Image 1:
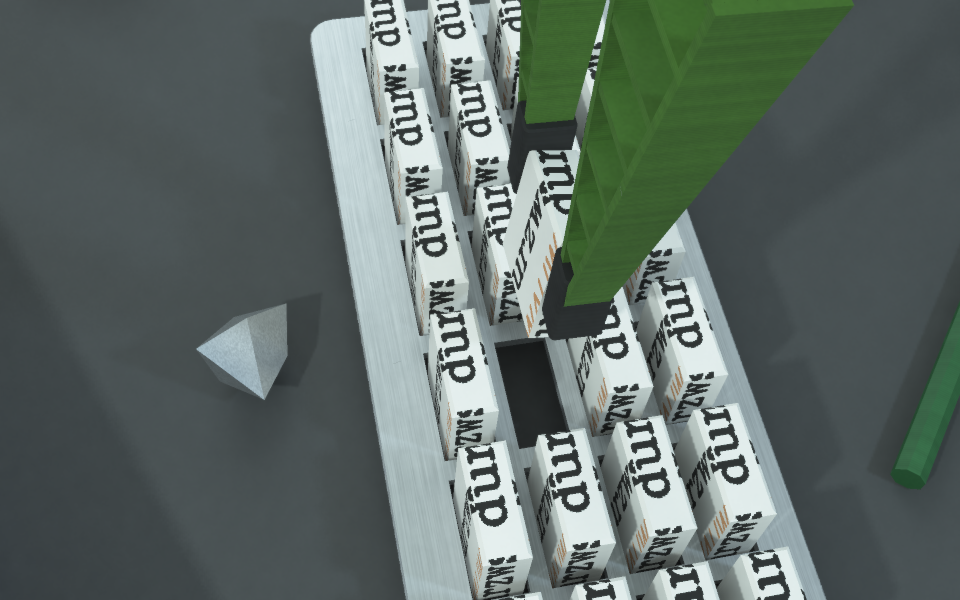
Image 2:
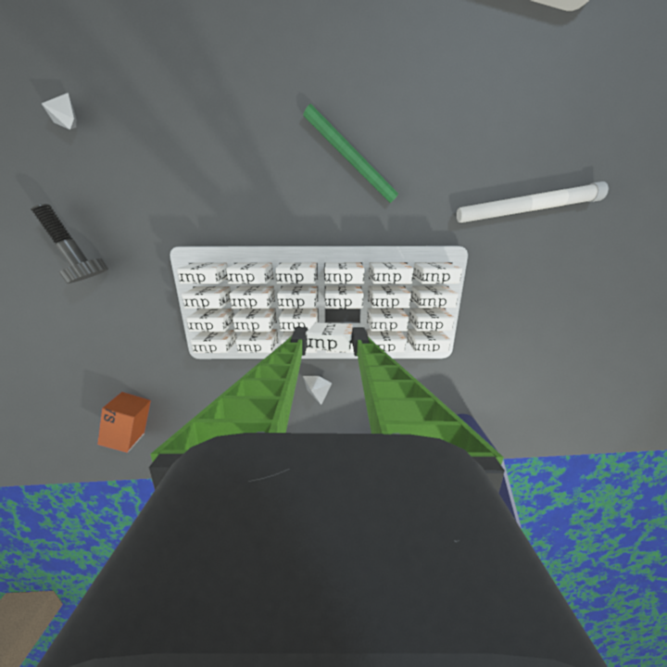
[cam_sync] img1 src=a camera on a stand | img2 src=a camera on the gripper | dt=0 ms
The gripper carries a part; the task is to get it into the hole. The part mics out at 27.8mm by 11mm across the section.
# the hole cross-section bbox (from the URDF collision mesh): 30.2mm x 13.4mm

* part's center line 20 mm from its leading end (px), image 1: [556, 233]
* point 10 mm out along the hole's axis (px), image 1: [535, 371]
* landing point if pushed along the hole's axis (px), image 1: [523, 362]
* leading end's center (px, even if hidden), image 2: [333, 330]
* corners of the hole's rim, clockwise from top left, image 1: [493, 342], [544, 335], [572, 440], [519, 449]
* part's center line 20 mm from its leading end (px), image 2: [330, 337]
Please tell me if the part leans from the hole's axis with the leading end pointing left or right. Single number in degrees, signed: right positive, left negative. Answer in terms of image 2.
+6
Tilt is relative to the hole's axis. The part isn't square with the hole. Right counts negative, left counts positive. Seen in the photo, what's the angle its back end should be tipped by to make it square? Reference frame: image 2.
-6°
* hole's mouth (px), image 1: [532, 390]
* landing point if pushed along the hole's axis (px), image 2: [333, 316]
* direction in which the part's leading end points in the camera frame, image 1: [-0.17, 0.62, 0.76]
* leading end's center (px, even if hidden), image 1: [537, 291]
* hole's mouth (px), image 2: [342, 315]
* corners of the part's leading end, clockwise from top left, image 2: [315, 323], [351, 325], [350, 337], [315, 336]
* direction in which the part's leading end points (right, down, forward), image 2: [0.10, -0.23, 0.97]
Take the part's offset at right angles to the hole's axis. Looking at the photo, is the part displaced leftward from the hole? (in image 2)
Yes
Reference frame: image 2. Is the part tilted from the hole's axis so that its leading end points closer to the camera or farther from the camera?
farther
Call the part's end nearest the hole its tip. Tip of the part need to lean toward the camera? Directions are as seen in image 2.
Yes
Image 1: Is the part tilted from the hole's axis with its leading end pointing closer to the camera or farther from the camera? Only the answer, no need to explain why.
closer
